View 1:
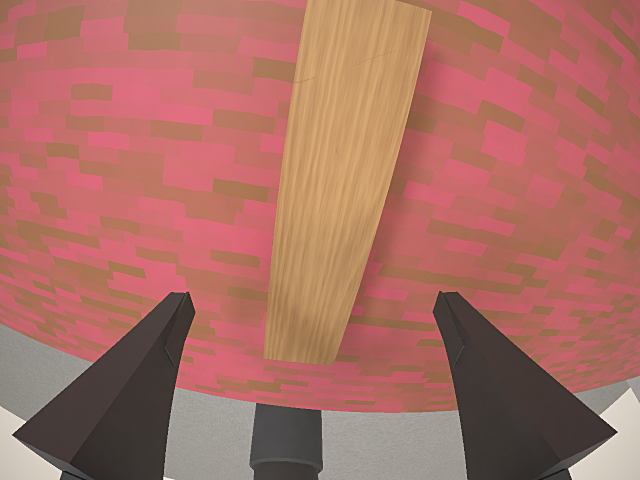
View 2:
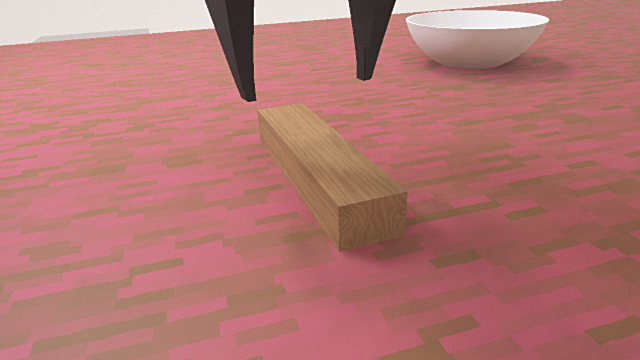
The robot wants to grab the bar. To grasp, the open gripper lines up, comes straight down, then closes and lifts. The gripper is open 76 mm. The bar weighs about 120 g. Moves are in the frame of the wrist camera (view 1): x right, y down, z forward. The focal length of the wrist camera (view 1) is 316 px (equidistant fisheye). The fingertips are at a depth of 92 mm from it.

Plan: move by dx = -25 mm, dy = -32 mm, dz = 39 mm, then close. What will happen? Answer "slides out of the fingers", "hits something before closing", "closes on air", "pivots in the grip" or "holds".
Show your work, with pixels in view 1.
Open fingertips: (174, 212) and (345, 210)
Their height above the table: 15 mm
Way in: a finger hits the bar at (349, 215).
Answer: hits something before closing

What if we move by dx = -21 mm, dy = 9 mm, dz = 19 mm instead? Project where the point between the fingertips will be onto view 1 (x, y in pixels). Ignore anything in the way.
(257, 318)

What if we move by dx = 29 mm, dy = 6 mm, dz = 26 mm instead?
(391, 305)

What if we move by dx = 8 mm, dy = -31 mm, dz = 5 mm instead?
(341, 203)
